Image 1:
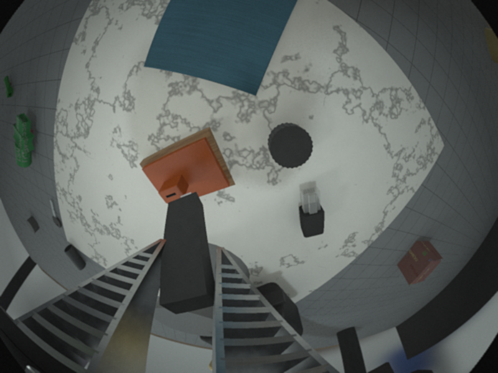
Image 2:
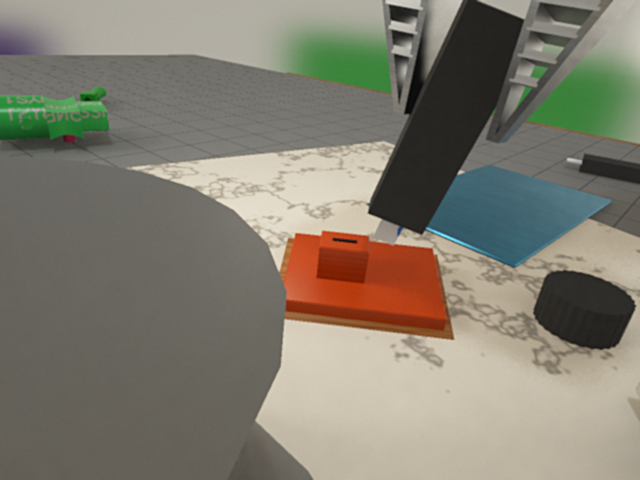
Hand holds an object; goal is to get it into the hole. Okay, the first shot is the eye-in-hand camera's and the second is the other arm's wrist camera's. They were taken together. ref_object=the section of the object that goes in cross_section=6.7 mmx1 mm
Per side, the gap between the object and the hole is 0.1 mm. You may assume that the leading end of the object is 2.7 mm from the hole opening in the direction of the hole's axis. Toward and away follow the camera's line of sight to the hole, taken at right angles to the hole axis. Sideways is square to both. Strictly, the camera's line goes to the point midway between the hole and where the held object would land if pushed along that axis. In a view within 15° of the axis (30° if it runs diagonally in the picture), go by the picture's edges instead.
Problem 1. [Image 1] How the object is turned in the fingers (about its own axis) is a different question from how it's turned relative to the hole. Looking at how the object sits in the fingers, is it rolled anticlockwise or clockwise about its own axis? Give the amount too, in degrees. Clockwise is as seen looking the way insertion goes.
Anticlockwise, 26°
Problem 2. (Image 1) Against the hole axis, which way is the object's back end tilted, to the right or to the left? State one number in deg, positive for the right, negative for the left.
8
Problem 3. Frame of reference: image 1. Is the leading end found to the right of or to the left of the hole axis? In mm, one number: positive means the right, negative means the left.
8.2
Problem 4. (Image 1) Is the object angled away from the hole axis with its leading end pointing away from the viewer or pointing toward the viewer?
Away
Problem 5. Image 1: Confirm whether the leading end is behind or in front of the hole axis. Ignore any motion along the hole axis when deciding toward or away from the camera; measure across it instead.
In front
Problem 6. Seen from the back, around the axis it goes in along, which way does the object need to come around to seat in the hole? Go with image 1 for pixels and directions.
Counterclockwise
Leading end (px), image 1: (186,194)
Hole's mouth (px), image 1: (170,195)
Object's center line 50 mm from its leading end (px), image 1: (186,269)
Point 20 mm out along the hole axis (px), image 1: (160,219)
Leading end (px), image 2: (383,240)
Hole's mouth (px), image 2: (345,240)
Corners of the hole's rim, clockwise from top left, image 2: (333,238), (356,240), (356,243), (333,240)
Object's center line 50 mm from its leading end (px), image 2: (468,75)
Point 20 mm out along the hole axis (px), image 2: (352,181)
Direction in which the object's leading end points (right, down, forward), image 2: [-0.31, 0.77, 0.56]
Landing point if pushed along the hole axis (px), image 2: (381,247)
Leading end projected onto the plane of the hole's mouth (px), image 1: (187,191)
